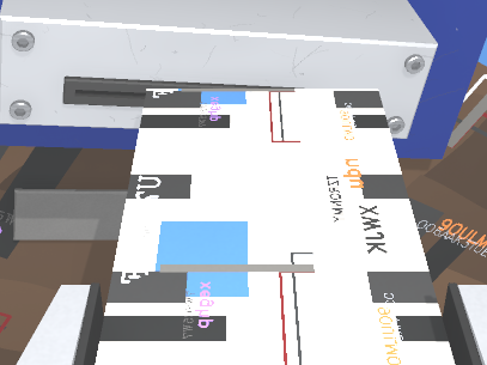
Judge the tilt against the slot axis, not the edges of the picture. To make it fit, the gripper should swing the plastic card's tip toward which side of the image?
Left
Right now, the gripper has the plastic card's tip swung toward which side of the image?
Right
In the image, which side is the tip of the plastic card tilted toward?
Right
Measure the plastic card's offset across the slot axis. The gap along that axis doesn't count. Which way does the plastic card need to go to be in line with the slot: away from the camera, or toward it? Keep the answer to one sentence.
It needs to go away from the camera.
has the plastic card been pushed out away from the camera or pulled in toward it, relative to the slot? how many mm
pulled in toward the camera, 5.5 mm
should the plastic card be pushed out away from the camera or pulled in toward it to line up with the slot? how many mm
pushed out away from the camera, 5.5 mm
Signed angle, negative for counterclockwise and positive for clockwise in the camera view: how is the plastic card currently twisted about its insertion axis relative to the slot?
-9°
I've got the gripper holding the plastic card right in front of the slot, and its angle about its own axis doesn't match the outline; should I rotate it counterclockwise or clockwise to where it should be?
Rotate it 9° clockwise.
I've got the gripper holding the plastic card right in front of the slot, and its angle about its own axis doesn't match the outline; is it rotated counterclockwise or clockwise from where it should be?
It's rotated 9° counterclockwise from where it should be.
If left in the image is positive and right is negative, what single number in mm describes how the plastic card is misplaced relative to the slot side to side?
-18.0 mm
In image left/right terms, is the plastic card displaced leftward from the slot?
No
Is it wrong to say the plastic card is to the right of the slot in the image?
No
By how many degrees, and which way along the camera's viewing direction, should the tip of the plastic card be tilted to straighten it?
3° toward the camera
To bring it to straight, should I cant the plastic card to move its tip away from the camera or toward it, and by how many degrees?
Tip toward the camera, 3°
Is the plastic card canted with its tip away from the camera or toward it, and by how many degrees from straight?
Tip away from the camera, 3°
